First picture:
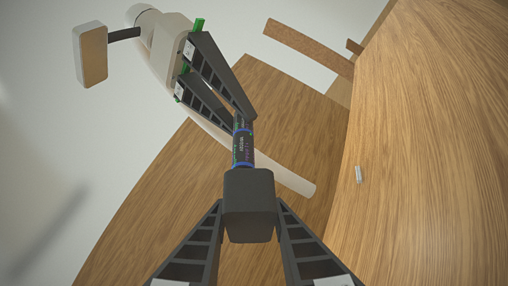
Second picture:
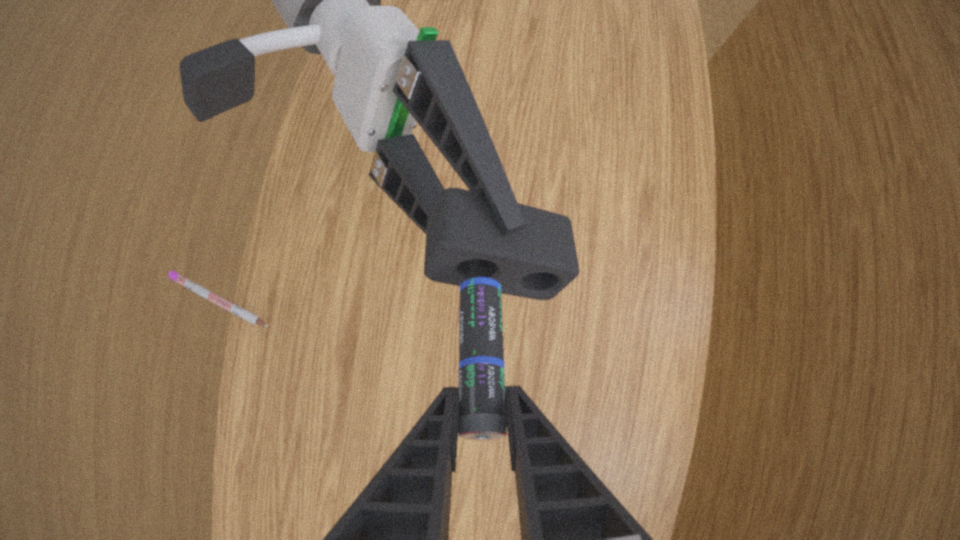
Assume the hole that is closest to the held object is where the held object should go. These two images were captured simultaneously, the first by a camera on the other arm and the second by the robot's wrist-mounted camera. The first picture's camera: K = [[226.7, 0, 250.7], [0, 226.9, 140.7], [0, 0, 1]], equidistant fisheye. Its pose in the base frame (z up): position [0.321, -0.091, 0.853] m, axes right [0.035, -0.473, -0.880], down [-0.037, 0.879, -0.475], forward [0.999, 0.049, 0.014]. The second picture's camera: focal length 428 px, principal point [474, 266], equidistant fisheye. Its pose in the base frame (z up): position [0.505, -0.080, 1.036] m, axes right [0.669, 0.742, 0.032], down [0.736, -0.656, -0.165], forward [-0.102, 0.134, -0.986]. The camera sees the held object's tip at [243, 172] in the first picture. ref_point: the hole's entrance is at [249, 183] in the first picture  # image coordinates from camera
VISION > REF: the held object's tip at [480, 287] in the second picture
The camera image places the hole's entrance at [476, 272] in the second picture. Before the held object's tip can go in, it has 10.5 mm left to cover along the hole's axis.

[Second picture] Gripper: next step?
Move the held object 0.0015 m to the left and 0.0045 m away from the viewer. Then push it straight in.
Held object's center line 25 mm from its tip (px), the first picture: [243, 147]
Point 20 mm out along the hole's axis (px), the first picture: [249, 162]
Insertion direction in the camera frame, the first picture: [0.02, 0.75, -0.66]
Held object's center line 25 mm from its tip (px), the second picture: [481, 340]
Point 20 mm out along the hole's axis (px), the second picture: [477, 311]
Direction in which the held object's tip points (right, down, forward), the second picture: [-0.01, -0.85, 0.53]
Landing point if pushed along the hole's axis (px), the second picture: [479, 267]
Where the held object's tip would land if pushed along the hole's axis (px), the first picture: [243, 183]
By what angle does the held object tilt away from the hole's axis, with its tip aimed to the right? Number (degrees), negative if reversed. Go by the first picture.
0
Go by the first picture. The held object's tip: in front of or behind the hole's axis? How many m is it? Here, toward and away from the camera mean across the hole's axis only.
0.0003 m in front
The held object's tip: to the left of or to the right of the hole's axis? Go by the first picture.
Left
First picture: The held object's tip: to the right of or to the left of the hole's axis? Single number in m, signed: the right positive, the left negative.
-0.0047
